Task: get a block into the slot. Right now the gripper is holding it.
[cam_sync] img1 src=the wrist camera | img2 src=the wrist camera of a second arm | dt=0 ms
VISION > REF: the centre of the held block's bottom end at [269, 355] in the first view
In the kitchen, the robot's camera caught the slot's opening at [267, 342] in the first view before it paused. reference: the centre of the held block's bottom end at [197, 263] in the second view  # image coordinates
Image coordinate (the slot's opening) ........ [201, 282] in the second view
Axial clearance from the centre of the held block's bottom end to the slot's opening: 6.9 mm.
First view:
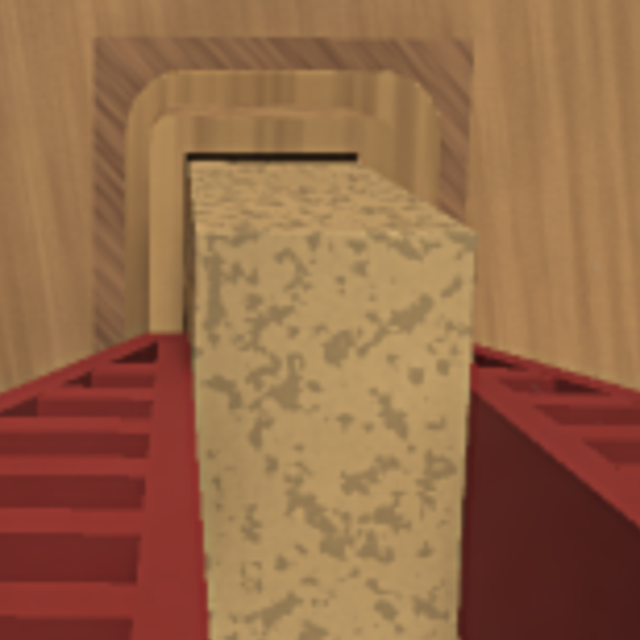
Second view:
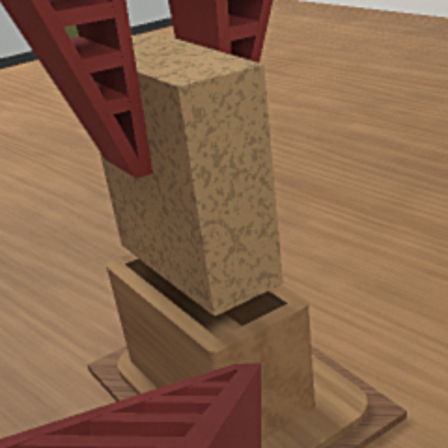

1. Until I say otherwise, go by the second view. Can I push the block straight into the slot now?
Yes. It's lined up and straight, so slide it straight in.
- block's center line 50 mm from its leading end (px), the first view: [311, 494]
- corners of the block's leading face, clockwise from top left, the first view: [188, 161], [359, 163], [346, 540], [183, 538]
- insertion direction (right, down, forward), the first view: [0.02, -0.15, 0.99]
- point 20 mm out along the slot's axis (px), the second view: [191, 224]
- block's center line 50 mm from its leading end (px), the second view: [170, 97]
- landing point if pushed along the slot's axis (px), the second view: [201, 283]
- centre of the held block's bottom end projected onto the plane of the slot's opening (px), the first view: [265, 343]
